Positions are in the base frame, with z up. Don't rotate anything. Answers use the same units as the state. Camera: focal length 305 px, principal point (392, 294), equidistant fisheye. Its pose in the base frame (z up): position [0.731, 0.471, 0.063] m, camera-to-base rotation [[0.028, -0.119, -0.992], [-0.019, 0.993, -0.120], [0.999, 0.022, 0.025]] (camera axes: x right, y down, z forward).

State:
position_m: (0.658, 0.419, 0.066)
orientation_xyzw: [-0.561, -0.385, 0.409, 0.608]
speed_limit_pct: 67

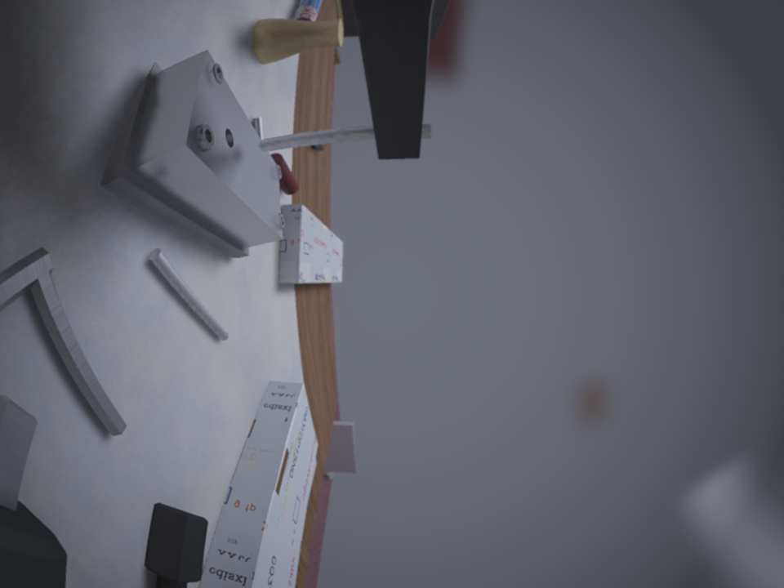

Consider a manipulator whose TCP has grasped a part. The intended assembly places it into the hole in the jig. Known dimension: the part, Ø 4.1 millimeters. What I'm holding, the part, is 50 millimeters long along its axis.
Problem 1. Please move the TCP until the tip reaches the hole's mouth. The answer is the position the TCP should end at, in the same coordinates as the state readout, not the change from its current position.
(0.668, 0.422, 0.061)
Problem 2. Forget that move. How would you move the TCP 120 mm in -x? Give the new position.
(0.538, 0.419, 0.066)
